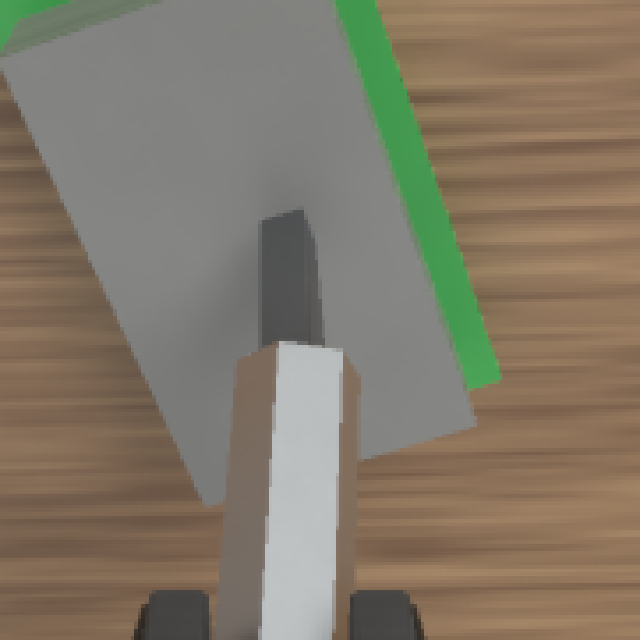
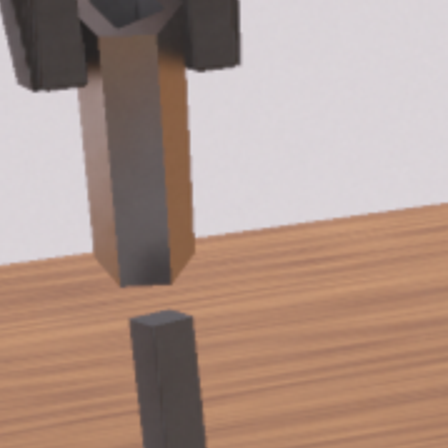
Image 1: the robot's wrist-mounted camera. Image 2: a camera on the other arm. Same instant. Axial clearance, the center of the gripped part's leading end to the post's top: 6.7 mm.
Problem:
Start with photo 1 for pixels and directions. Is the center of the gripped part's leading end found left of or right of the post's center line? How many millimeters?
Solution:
Right, 0.5 mm

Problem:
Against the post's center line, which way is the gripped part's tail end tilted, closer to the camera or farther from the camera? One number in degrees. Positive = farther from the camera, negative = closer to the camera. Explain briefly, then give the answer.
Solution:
Leading end at (298, 366)
20 mm back along its center line: (288, 556)
If it were straight, that would be at (305, 484)
The difference has a component of 93.3 px farther from the camera
At about 8.63 px/mm, that's 93.3 / 8.63 = 10.8 mm
Its tail end leans asin(10.8 / 20) = 33° that way, so its leading end points closer to the camera
Answer: 33

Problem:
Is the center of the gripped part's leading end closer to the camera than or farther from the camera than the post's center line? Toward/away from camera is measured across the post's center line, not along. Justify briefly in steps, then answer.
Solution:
Photo 1: leading end at (298, 366), post at (295, 391)
Photo 2: leading end at (144, 256), post at (160, 317)
Let g be the gap along the axis, d the offset away from photo 1's camera, and s the offset to the right in photo 1
s ≈ 0.5 mm
In photo 1 it looks -2.6 mm out along the axis: 0.55 g + 0.84 d = -2.6
In photo 2 it looks 8.2 mm out along the axis: 0.97 g - 0.23 d + 0.05 s = 8.2
Solving: g = 6.7 mm, d = -7.5 mm
Answer: Closer

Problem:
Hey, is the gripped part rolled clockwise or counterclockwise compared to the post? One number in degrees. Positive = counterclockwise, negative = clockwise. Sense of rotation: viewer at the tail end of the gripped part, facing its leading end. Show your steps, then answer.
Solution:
Across its leading end, its midline runs from (247, 370) to (351, 361)
Matched to the post, that would run from (248, 371) to (351, 360)
So it's rolled about 2° clockwise
Answer: -2

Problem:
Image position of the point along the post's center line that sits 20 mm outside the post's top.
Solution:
(300, 505)

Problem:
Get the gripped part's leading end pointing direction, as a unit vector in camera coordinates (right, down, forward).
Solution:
[0.06, -0.84, 0.54]

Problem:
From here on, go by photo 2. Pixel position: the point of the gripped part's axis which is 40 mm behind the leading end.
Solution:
(127, 15)

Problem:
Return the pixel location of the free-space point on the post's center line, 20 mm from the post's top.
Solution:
(143, 164)

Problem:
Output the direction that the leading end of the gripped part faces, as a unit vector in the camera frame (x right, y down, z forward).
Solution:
[-0.04, 0.64, 0.77]

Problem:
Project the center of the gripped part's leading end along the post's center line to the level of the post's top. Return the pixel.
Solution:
(150, 305)

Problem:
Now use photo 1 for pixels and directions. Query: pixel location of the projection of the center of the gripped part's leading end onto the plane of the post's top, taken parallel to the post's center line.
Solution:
(297, 333)
